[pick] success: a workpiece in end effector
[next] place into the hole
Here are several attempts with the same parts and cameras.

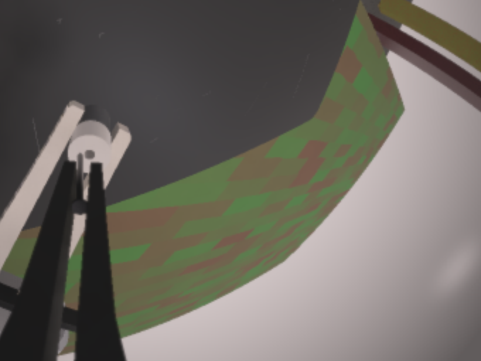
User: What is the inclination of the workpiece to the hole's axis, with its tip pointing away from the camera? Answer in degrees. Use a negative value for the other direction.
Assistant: 6.0
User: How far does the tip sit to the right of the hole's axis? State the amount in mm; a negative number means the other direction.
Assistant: -3.4
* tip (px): [80, 152]
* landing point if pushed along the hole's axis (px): [80, 150]

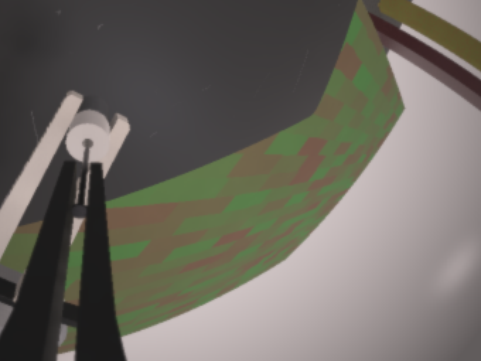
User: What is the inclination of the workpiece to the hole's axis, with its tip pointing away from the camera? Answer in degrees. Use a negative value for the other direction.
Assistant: 0.0
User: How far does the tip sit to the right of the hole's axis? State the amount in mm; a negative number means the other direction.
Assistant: 0.0
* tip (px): [87, 147]
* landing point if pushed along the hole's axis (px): [87, 143]

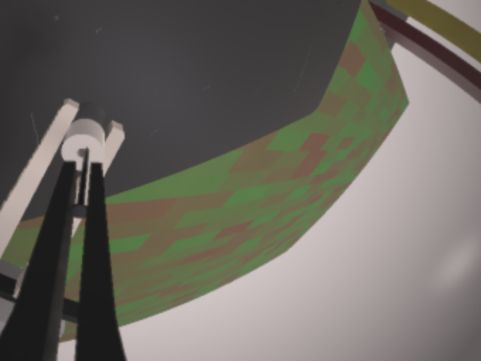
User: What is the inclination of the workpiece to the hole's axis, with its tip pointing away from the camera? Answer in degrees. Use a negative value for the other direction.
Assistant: 2.4
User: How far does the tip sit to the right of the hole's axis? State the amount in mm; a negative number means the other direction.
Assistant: 1.4
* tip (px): [87, 147]
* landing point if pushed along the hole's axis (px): [88, 141]

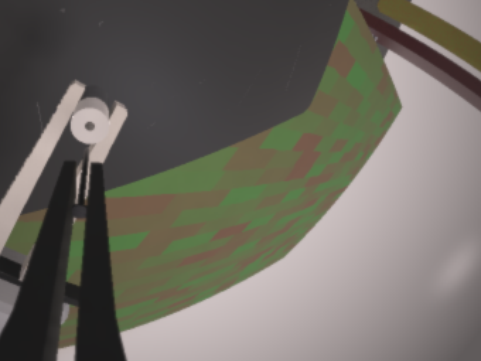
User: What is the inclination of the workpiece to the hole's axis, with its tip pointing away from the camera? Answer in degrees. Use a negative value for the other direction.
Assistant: -0.2
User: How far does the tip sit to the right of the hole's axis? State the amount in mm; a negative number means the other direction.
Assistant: 0.0
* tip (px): [87, 146]
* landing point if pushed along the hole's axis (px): [89, 126]
